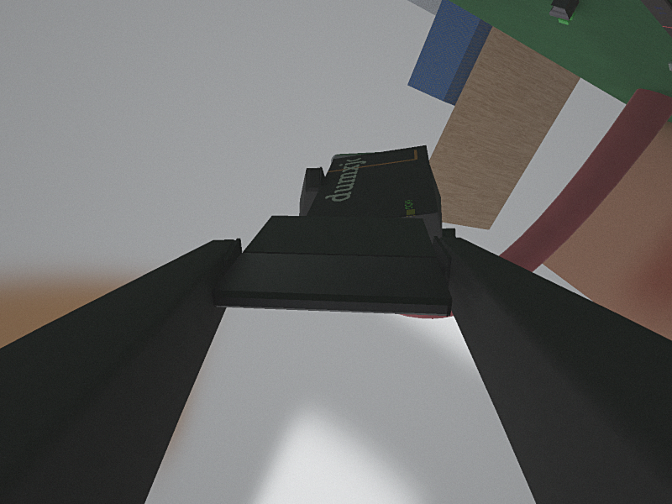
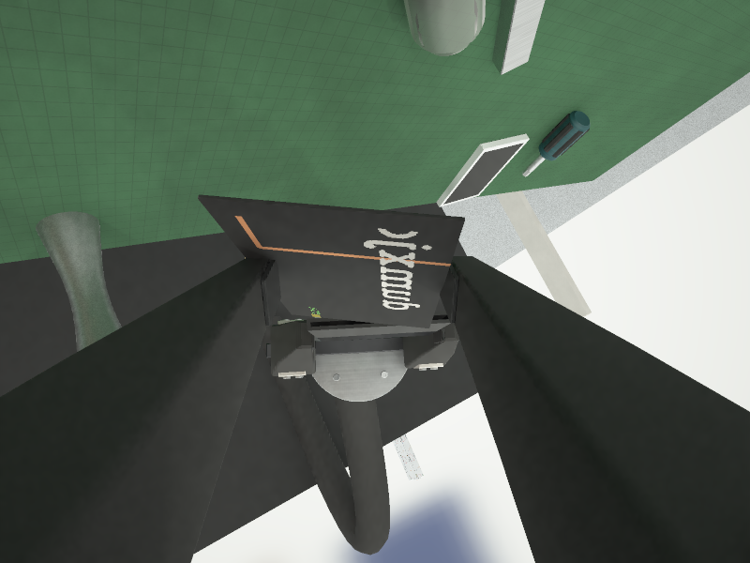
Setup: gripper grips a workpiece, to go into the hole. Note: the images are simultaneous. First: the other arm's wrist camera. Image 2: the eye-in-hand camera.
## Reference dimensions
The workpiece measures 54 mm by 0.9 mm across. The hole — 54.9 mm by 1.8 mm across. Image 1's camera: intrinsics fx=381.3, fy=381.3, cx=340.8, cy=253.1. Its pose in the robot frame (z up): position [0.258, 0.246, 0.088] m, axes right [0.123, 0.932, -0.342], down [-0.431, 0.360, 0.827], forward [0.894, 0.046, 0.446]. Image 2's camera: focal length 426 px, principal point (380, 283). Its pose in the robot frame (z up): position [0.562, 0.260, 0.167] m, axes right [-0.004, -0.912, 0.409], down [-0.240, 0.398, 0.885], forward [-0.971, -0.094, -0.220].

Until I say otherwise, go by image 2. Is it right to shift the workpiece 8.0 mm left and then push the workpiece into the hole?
Not yet. That move goes the wrong way. Tilt the workpiece's tail end 3.8 deg right and 8.3 deg down in the image, pivoting on its tip. Twist it 9.9 deg counterclockwise, as seen from its tail end. Move the workpiece 8.0 mm right. Then guide it straight in.
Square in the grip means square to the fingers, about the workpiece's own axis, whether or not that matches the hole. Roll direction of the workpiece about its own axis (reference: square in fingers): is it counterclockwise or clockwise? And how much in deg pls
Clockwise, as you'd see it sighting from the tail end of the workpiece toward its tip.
7.9 deg clockwise
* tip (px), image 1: (367, 220)
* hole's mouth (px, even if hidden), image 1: (346, 222)
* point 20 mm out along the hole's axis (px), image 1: (349, 207)
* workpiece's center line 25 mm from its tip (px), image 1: (371, 194)
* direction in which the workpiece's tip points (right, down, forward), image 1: [-0.14, 0.53, -0.84]
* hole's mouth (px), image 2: (380, 320)
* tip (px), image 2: (359, 320)
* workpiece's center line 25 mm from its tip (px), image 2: (354, 300)
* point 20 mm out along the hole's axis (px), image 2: (382, 313)
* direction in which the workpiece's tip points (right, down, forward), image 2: [0.03, 0.34, 0.94]
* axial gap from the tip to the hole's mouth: 3.3 mm
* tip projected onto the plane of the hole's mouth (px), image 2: (360, 321)
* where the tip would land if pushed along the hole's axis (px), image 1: (366, 222)
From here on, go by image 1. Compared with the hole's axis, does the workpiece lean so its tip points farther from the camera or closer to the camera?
farther
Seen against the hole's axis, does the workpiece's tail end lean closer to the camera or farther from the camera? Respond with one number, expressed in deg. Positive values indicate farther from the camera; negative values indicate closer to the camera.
-8.9
